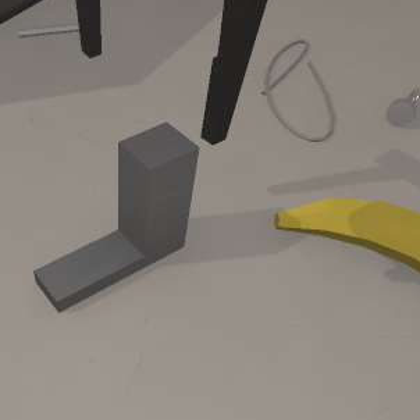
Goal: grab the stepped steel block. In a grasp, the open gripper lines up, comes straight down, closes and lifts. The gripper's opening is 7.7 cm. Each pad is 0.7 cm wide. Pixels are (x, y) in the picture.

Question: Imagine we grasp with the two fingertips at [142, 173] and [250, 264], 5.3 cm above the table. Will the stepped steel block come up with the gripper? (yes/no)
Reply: no
